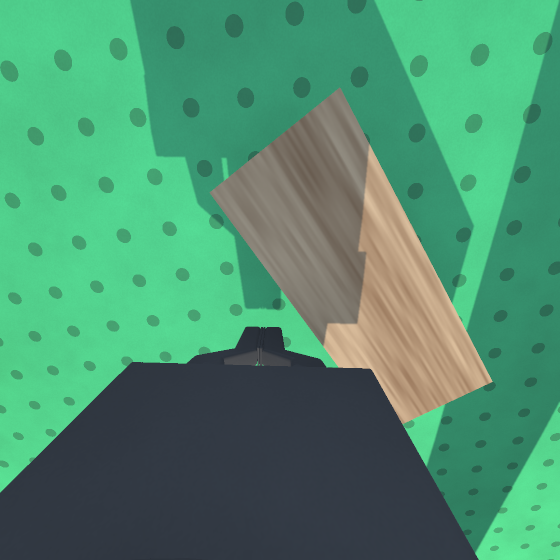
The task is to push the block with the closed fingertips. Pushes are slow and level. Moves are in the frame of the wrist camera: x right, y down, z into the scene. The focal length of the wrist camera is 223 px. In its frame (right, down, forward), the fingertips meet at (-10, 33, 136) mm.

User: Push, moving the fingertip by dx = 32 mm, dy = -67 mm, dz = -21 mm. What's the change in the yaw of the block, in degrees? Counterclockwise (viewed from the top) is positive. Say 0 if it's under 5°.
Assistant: -33
